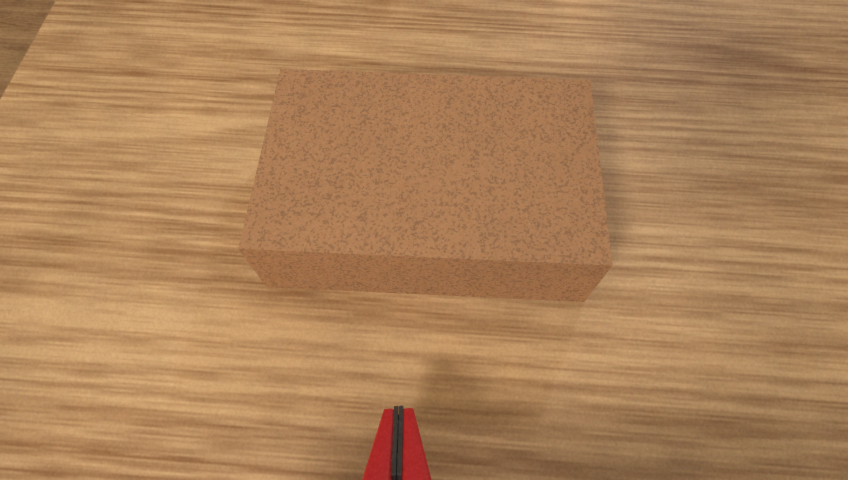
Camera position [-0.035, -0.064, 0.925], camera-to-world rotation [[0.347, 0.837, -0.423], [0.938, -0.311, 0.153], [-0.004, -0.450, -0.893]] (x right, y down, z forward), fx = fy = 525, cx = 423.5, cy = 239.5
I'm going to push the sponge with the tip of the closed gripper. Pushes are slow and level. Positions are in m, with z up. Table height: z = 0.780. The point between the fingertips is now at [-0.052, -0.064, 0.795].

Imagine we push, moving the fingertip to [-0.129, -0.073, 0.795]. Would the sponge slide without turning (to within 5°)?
No
